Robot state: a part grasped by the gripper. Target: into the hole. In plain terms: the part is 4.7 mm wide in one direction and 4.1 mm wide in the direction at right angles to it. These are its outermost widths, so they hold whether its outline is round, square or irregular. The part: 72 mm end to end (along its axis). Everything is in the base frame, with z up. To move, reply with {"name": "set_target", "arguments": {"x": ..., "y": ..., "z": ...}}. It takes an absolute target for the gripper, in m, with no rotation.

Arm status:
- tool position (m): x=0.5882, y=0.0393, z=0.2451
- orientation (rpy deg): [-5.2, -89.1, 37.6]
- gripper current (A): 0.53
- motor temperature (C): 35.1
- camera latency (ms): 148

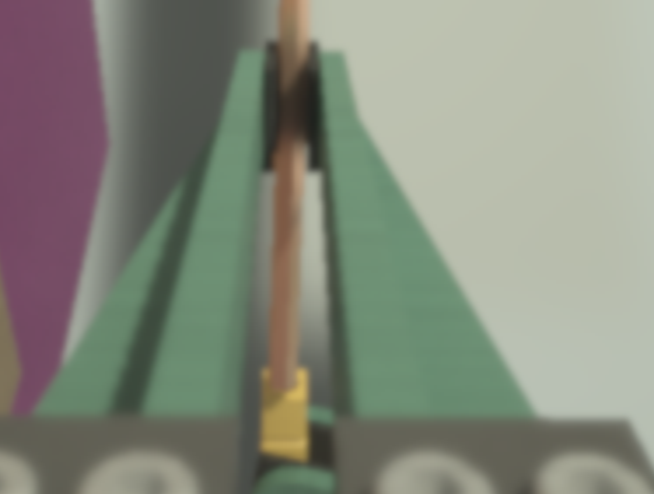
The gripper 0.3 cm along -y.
{"name": "set_target", "arguments": {"x": 0.5882, "y": 0.0363, "z": 0.2451}}
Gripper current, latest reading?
0.53 A
